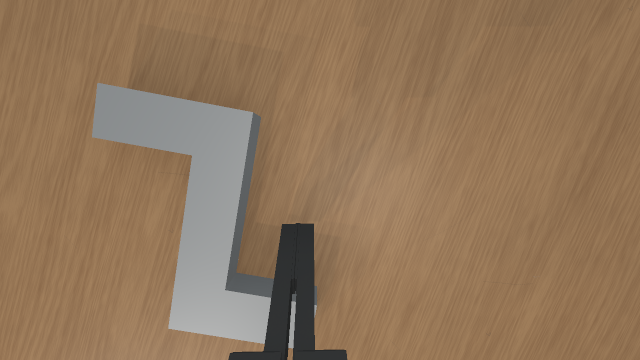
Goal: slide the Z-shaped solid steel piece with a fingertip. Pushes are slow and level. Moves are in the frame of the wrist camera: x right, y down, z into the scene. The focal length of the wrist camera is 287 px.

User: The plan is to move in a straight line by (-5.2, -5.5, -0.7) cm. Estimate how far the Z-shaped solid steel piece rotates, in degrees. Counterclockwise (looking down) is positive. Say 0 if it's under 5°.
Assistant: 20

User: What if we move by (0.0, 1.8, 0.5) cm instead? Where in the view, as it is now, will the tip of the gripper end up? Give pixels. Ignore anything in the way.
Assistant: (299, 258)

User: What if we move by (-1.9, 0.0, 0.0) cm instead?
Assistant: (264, 230)
